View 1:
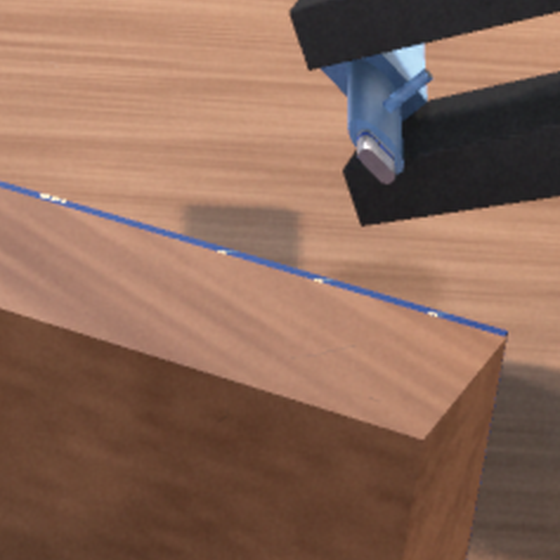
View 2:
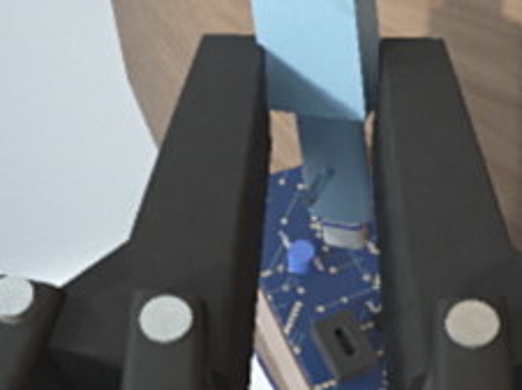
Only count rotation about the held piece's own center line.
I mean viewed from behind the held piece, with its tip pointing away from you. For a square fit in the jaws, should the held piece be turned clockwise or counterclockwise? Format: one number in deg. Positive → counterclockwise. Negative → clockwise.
23
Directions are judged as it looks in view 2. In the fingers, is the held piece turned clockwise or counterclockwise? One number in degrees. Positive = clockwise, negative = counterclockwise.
23
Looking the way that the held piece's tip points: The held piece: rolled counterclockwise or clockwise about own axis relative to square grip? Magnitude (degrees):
23° clockwise
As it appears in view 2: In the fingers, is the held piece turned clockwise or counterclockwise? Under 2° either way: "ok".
Clockwise
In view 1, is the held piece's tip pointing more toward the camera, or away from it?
Toward
